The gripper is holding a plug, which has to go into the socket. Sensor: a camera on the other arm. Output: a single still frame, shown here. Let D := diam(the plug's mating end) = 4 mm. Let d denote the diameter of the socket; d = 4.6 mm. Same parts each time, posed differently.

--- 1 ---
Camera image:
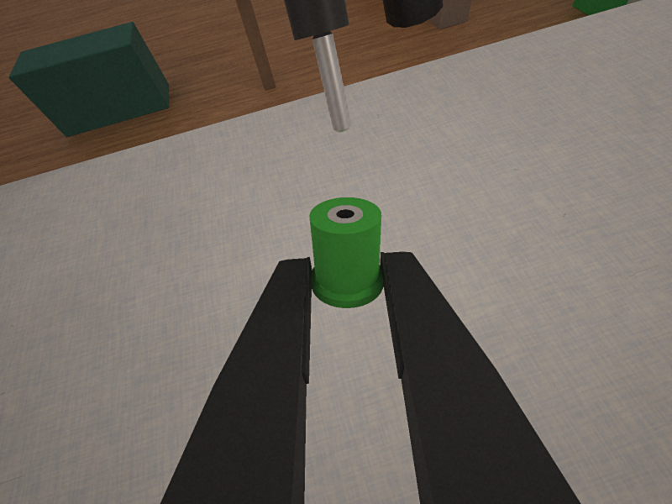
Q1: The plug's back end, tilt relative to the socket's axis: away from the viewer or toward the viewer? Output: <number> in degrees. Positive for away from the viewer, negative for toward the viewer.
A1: 1
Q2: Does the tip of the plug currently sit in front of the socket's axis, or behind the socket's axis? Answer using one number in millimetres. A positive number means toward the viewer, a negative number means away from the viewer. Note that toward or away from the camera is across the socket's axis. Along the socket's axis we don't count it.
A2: 0.2
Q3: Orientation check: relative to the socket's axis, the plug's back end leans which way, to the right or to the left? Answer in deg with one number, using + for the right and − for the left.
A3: -11
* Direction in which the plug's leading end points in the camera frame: [0.23, 0.80, 0.56]

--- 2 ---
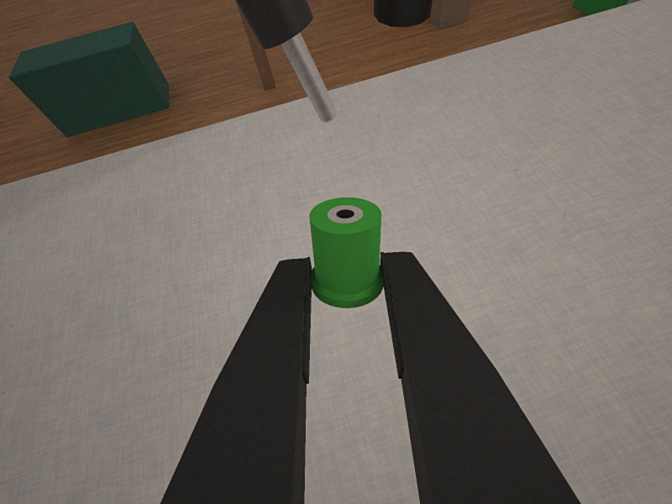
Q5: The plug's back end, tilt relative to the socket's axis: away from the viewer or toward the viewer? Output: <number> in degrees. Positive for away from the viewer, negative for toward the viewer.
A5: -14
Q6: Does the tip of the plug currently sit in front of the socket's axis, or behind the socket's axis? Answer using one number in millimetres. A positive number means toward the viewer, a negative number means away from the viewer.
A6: -1.3
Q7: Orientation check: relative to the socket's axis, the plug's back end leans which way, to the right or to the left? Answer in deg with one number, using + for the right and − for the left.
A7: -22
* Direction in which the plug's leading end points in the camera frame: [0.41, 0.57, 0.71]

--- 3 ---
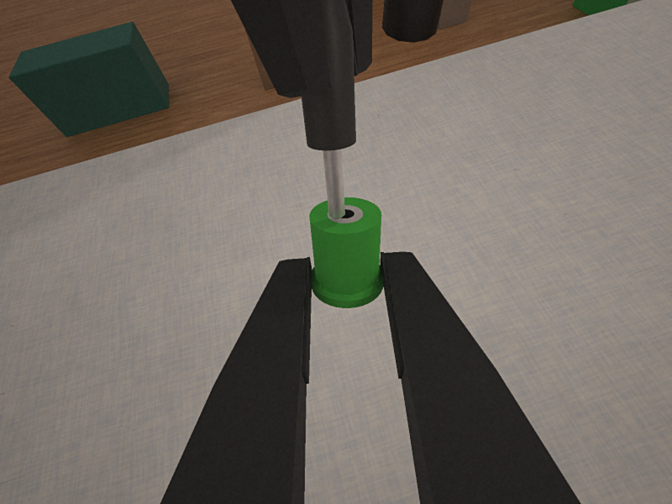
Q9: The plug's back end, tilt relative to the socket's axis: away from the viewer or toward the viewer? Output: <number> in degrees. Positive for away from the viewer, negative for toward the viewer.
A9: 1
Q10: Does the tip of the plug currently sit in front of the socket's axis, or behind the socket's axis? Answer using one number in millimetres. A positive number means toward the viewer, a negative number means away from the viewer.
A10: 2.9
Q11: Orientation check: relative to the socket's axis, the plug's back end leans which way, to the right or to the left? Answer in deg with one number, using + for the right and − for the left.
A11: -1
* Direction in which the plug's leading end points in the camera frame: [0.07, 0.81, 0.59]

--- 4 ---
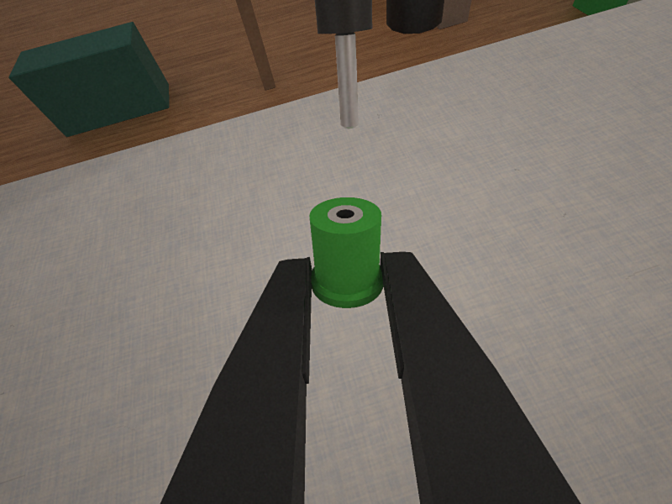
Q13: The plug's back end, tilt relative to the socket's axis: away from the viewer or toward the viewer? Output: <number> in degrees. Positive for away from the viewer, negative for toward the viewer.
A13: 0
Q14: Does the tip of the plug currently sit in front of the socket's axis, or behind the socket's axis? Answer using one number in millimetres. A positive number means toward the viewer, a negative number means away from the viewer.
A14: -3.2
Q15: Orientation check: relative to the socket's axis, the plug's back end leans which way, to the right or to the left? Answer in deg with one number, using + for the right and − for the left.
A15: -2
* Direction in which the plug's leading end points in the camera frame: [0.08, 0.80, 0.59]

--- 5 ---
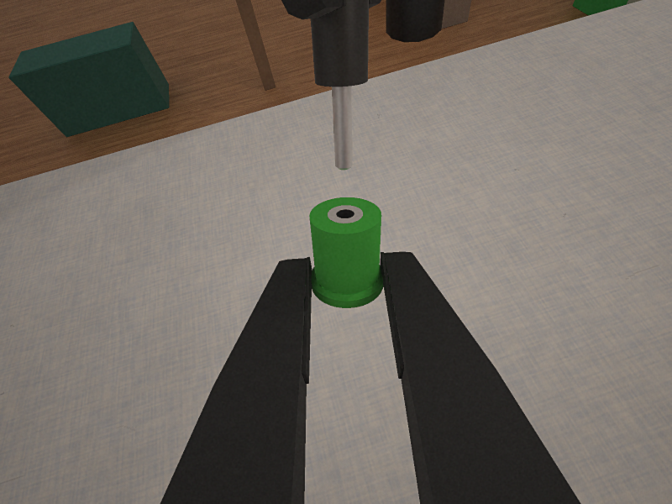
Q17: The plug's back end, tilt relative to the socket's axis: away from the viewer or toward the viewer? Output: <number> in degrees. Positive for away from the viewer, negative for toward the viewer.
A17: 0
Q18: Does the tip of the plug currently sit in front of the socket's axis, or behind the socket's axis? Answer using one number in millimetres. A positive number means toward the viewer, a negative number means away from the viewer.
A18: 0.0
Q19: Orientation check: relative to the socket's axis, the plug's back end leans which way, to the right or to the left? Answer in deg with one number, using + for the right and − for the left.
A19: 0
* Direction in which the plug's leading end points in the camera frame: [0.04, 0.80, 0.60]

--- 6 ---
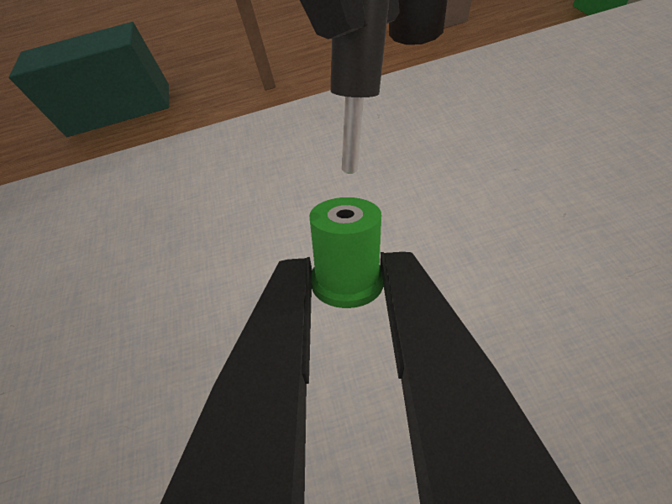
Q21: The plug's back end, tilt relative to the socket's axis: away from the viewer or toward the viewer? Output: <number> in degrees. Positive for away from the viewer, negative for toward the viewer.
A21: 0
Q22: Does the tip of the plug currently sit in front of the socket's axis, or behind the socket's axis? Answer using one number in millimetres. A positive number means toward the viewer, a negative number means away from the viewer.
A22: -4.4
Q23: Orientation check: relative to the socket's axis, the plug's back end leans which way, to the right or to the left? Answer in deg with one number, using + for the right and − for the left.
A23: 5
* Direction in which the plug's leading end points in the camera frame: [-0.04, 0.81, 0.59]

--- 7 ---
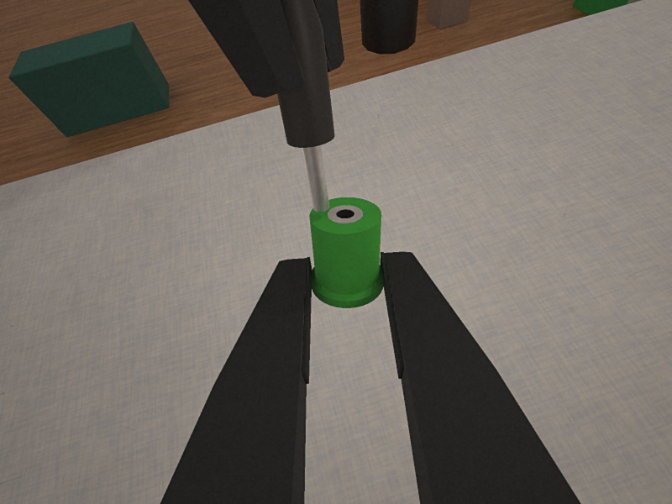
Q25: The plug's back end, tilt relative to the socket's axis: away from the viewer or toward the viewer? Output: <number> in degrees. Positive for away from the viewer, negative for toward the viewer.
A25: -2
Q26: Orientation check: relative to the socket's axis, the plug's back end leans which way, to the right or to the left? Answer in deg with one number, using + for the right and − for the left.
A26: -4
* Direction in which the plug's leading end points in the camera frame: [0.11, 0.78, 0.62]

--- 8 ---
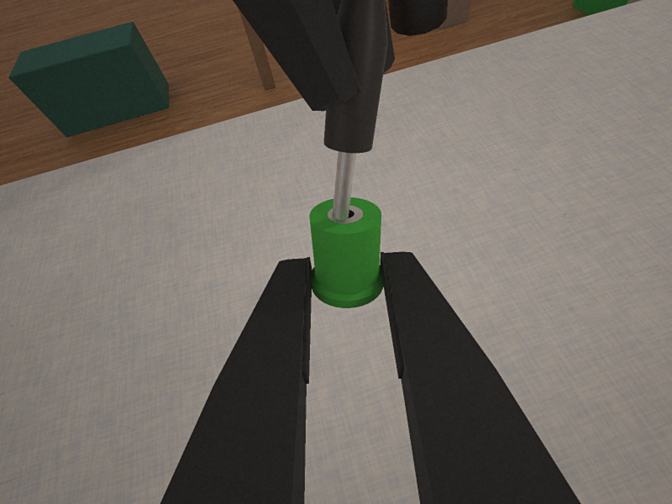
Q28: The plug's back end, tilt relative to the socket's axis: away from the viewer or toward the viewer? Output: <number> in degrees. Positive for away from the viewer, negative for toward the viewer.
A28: 2
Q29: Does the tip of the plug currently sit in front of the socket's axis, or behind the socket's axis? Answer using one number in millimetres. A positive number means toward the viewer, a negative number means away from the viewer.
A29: 2.6
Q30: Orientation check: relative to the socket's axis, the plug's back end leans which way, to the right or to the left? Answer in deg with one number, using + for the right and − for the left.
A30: 7
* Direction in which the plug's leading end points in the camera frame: [-0.09, 0.82, 0.57]
